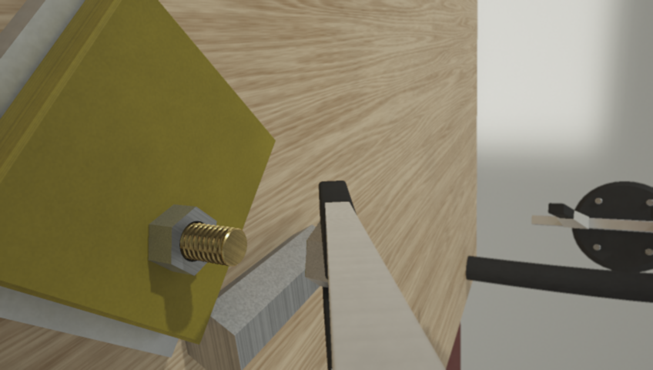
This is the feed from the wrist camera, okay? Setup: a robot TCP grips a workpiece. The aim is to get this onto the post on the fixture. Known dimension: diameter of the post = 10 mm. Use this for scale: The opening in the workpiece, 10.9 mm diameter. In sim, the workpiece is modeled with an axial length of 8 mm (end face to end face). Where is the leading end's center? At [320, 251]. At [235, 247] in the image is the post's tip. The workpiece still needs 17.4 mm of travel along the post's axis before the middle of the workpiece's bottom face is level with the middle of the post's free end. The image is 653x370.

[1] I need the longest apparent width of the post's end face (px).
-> 39
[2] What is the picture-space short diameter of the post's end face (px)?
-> 24
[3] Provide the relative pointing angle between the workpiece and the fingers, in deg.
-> 61
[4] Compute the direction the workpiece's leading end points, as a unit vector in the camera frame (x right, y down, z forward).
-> [-0.89, -0.10, 0.44]
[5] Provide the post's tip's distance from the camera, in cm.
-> 10.9 cm
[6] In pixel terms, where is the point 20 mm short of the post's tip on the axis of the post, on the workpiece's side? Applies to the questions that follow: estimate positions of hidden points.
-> [304, 257]
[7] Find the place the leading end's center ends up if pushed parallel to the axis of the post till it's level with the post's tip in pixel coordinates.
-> [265, 243]
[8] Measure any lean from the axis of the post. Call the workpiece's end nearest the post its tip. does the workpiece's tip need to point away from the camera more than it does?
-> yes
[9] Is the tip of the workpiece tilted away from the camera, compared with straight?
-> No
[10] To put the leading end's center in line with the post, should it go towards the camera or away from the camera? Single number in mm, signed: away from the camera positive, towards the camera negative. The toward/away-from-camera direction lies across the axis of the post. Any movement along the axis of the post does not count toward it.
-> -12
